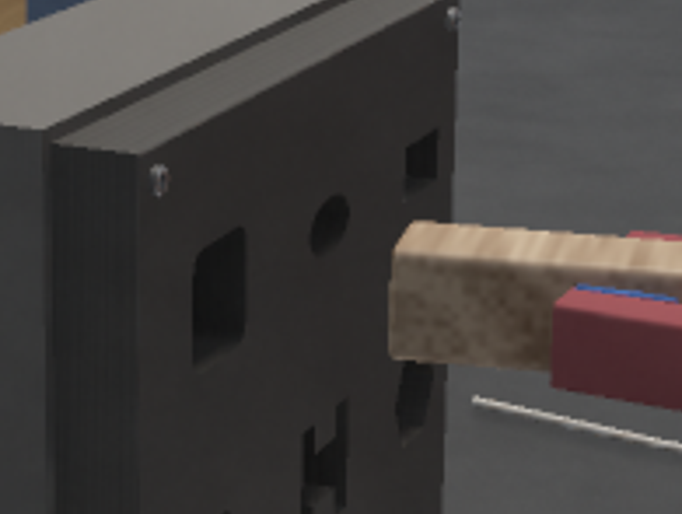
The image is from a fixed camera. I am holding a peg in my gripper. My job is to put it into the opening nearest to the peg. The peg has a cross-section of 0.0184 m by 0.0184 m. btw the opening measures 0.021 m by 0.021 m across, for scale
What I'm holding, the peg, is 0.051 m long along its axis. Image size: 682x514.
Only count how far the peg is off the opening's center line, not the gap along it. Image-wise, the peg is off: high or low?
High

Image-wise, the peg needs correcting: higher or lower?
Lower

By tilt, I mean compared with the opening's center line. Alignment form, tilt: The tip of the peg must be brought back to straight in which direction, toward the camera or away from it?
The tip must be brought back 10° away from the camera.

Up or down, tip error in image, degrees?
Down 3°
